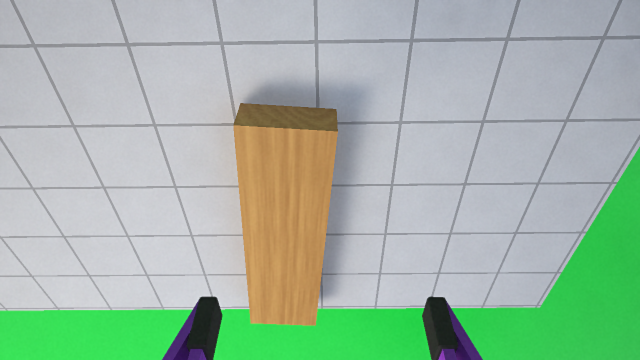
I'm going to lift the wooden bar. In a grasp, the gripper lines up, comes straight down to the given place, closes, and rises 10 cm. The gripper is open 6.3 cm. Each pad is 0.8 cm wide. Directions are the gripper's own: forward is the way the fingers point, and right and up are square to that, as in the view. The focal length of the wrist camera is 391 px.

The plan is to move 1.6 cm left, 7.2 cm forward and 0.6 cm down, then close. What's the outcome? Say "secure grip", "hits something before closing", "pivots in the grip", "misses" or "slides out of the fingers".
secure grip

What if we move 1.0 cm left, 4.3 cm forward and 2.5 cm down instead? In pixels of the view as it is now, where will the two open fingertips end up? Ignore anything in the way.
(226, 250) and (371, 250)

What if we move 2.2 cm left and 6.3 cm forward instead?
(197, 177) and (343, 177)
